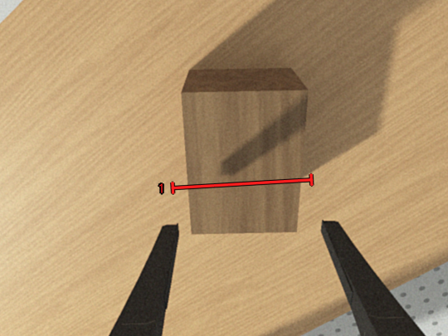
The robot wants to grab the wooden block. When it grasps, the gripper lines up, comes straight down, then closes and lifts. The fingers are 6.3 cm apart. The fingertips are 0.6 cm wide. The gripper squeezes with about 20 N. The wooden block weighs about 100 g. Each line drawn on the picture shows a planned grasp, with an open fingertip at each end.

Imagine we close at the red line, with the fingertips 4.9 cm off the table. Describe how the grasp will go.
The fingers miss it, and close on air.
